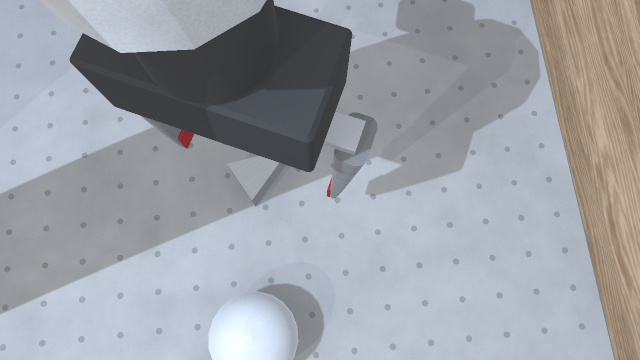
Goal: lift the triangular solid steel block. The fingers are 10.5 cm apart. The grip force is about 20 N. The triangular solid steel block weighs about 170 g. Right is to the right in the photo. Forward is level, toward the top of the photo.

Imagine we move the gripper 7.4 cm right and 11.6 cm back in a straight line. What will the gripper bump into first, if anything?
Nothing
